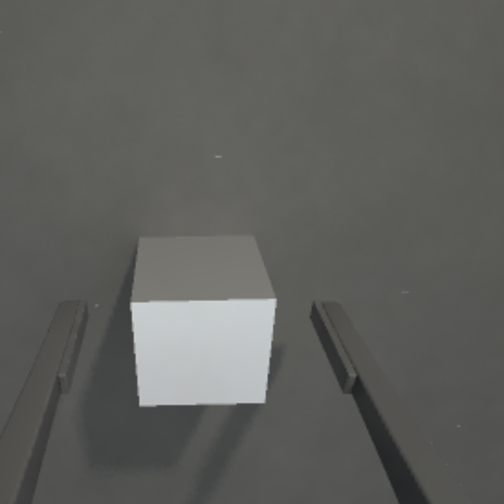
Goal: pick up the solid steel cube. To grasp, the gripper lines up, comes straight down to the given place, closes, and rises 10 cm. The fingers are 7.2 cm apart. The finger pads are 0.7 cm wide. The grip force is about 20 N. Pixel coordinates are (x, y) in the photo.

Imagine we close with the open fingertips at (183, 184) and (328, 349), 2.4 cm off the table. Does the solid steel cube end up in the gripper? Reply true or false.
false
